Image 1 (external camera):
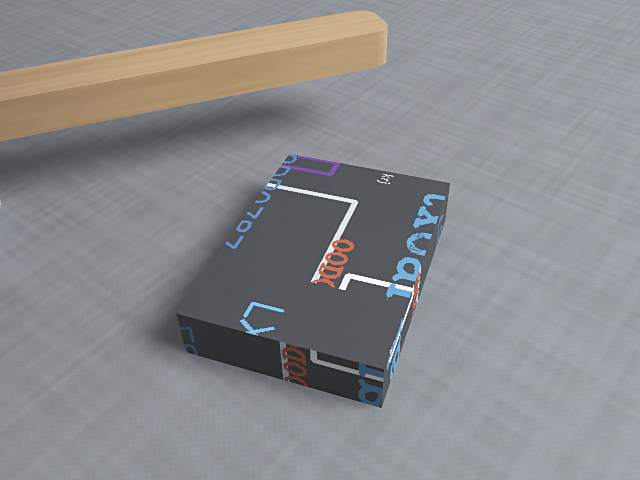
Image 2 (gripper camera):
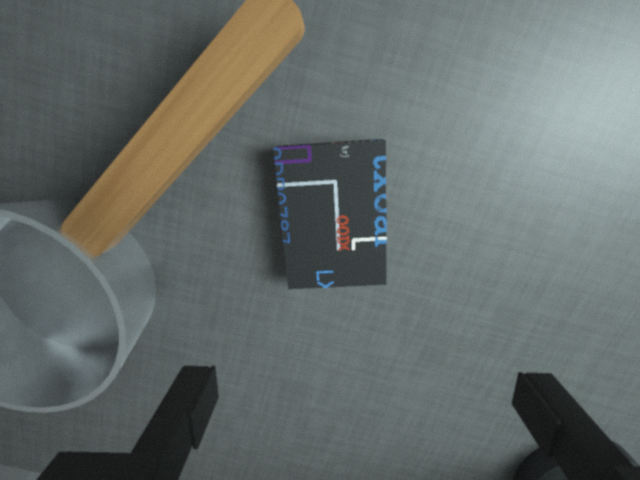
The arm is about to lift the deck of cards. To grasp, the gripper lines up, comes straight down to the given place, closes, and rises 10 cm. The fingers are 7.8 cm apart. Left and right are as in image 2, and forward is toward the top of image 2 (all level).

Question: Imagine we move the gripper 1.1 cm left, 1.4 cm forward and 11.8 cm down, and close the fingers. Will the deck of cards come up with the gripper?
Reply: Yes

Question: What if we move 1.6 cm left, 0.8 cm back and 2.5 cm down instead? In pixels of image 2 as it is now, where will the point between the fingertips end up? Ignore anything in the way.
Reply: [310, 350]

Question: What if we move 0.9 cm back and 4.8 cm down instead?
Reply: [352, 318]

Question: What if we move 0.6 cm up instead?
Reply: [366, 400]

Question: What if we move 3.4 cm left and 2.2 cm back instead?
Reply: [243, 446]

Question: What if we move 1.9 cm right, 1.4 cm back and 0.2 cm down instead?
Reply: [428, 421]

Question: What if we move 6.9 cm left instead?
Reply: [106, 379]

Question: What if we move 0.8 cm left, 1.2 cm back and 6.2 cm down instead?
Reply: [332, 307]

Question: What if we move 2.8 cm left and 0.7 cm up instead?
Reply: [253, 402]
